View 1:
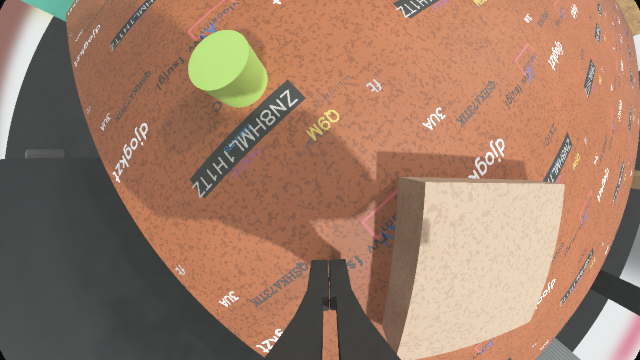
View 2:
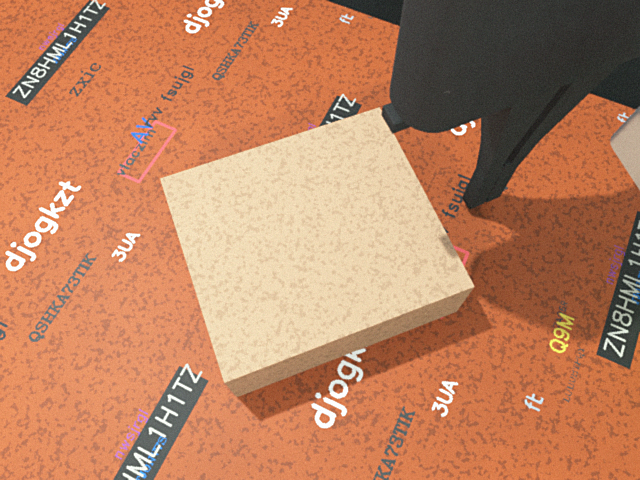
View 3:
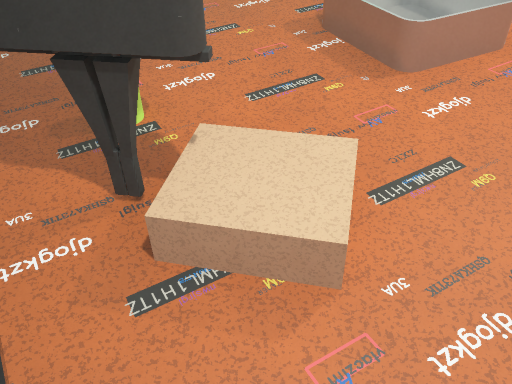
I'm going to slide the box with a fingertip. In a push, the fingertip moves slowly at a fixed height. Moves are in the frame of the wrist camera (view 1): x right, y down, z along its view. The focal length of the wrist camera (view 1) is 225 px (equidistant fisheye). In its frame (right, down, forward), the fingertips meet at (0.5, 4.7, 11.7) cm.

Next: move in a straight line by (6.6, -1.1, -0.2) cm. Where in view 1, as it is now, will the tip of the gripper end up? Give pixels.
(442, 241)

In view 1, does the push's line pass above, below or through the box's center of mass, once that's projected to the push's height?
Above it

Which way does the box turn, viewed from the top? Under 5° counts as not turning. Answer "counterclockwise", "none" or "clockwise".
clockwise

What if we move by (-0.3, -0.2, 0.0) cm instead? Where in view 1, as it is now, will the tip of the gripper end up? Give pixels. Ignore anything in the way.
(323, 262)

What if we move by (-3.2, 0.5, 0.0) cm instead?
(270, 273)

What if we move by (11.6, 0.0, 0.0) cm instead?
(495, 248)
